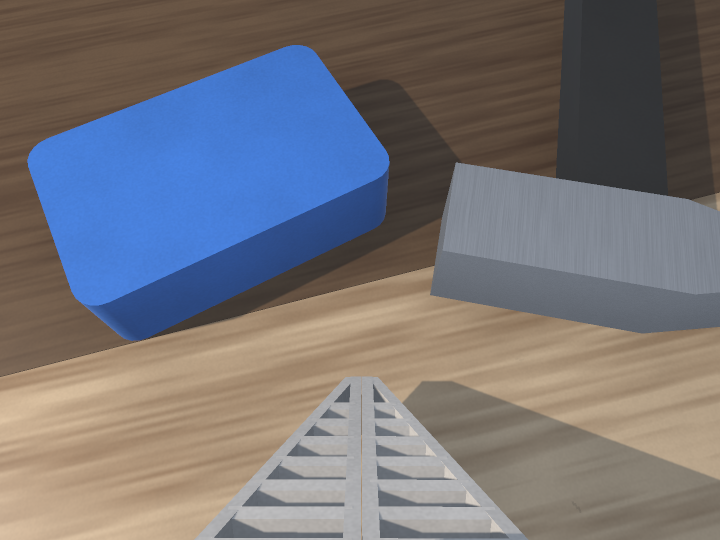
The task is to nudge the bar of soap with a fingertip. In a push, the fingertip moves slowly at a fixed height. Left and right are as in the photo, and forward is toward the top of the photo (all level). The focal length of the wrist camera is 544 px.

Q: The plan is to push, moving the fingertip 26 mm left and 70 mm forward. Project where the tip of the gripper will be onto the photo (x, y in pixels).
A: (275, 170)

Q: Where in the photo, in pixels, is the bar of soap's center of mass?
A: (219, 185)

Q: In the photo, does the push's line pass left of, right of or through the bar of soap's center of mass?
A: Right of it

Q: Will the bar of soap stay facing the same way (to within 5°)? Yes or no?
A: No
